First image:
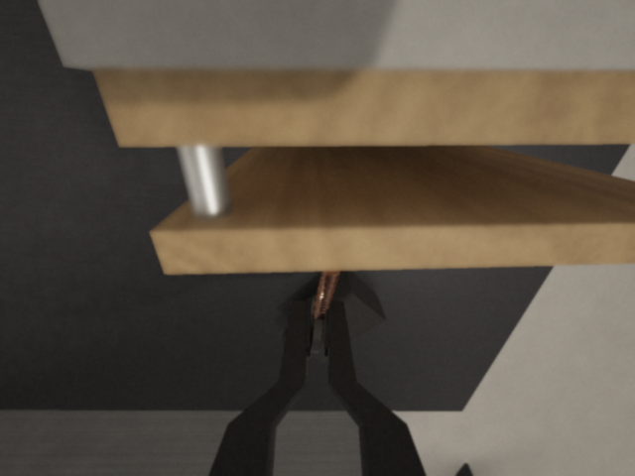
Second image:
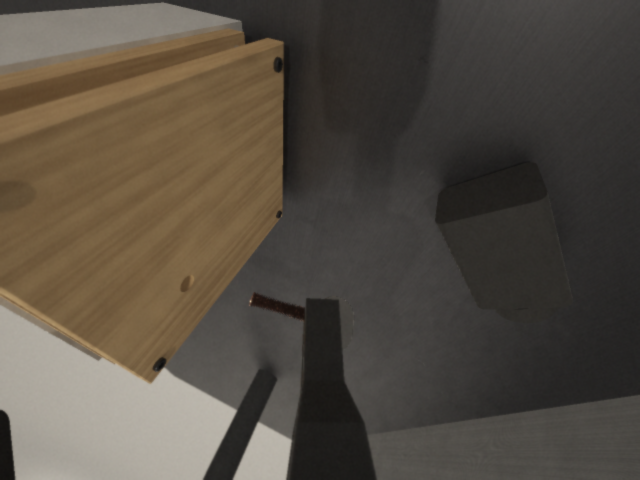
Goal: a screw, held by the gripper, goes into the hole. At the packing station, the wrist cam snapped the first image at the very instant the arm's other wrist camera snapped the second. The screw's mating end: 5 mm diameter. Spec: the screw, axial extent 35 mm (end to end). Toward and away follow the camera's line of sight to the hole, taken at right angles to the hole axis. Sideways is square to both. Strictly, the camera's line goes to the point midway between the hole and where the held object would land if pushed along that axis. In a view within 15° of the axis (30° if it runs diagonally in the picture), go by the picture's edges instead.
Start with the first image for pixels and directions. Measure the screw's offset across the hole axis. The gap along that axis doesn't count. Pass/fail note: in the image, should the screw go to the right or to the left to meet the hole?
To the right

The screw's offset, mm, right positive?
-0.8 mm

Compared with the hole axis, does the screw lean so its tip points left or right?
Right

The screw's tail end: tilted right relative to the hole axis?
No

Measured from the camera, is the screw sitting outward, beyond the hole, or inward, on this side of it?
Outward

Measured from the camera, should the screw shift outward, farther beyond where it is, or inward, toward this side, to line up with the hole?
Inward

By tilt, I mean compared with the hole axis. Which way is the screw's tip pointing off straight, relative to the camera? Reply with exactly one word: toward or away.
toward

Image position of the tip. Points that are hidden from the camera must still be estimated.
[331, 269]

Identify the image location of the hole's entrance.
[337, 201]

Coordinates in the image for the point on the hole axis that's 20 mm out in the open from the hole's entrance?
[334, 274]

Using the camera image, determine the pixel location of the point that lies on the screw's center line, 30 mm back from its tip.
[315, 326]

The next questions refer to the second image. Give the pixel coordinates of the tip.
[251, 298]

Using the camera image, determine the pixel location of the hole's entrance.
[187, 283]

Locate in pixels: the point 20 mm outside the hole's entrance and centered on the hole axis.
[239, 307]

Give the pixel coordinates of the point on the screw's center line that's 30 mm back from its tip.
[337, 324]

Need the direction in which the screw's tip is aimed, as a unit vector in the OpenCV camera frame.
[-0.95, -0.31, -0.08]

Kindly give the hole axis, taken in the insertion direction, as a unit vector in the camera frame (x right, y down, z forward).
[-0.92, -0.35, 0.17]

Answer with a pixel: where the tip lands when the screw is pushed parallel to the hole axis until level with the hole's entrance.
[196, 274]

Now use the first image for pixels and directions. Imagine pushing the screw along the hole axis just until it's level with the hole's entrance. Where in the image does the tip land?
[334, 195]

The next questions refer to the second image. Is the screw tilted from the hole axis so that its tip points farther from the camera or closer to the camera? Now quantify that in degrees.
Closer, 13°

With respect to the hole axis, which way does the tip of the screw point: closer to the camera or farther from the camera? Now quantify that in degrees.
Closer, 13°
